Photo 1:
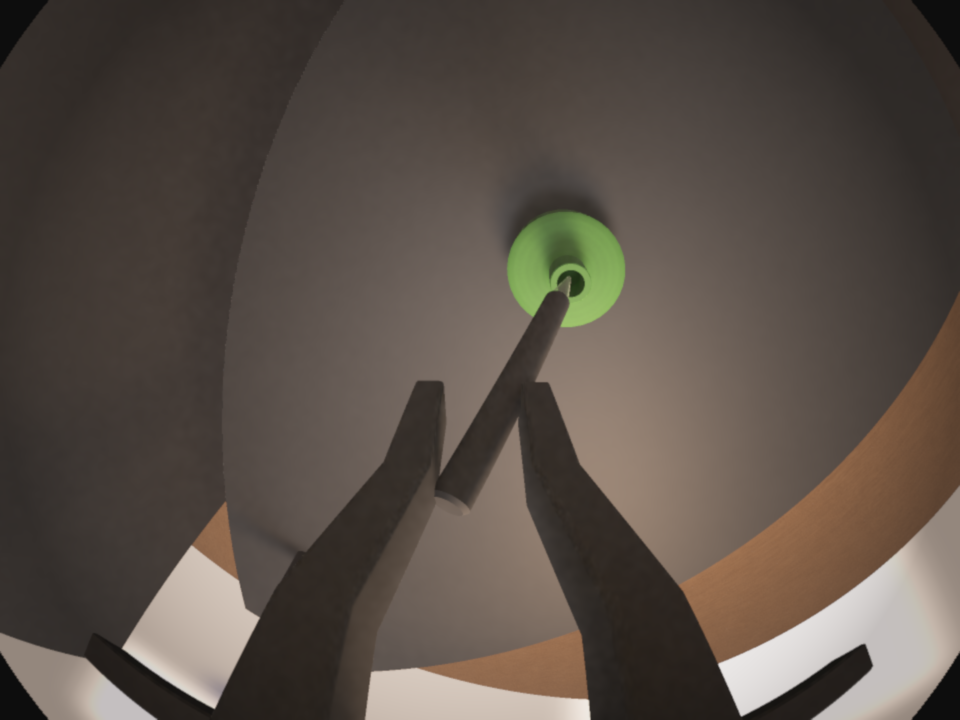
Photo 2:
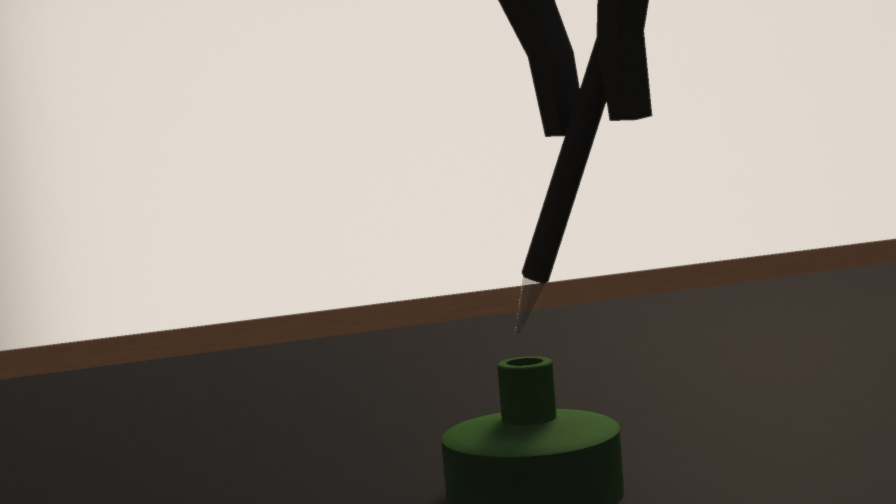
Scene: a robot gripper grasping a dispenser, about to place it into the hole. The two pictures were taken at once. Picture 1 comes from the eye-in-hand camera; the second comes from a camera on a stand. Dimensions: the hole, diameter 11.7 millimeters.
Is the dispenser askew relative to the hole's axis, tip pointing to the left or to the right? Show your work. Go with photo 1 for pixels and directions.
Tip at x=569, y=277
50 mm back along its center line: x=525, y=362
If it were straight, that would be at x=584, y=328
The difference has a component of 53.9 px to the left
At about 3.91 px/mm, that's 53.9 / 3.91 = 13.8 mm
Its tail end leans asin(13.8 / 50) = 16° that way, so its tip points to the right
=> right
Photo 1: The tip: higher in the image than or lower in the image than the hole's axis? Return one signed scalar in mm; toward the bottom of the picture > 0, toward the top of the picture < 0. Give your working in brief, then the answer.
Tip at x=569, y=277, hole at x=570, y=283
Gap along the axis ≈ 10.4 mm
Pushed straight in, it lands at x=566, y=271
Its miss has a component of 11.8 px toward the top of the picture
Scale that way ≈ 2.38 px/mm
Offset = 11.8 / 2.38 = 5.0 mm
=> -5.0
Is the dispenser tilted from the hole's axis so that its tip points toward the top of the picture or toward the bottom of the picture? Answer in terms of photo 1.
up
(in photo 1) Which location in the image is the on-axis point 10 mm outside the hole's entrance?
x=573, y=290
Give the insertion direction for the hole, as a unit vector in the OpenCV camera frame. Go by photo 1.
[0.16, -0.46, 0.87]
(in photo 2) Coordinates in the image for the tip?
x=517, y=332
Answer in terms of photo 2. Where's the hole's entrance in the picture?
x=524, y=361
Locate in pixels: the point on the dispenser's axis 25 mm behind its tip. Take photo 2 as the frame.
x=541, y=255
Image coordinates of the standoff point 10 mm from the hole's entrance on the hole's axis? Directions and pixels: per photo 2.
x=522, y=330
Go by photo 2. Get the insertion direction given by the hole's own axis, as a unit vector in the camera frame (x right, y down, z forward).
[0.08, 0.99, 0.11]
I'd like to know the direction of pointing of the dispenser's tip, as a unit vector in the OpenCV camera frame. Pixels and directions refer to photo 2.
[-0.30, 0.95, 0.11]
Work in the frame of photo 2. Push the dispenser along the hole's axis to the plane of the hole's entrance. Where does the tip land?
x=519, y=365
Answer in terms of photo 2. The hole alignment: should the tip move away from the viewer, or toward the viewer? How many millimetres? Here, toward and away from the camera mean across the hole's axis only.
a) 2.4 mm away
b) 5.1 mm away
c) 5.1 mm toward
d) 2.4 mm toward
b
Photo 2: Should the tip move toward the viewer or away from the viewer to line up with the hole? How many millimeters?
away, 5.1 mm
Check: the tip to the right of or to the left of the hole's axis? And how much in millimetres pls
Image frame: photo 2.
left, 1.6 mm
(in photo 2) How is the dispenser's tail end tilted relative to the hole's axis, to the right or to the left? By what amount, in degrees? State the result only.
right, 22 degrees
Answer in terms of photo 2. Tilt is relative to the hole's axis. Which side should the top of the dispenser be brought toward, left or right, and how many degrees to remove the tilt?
Left, 22°
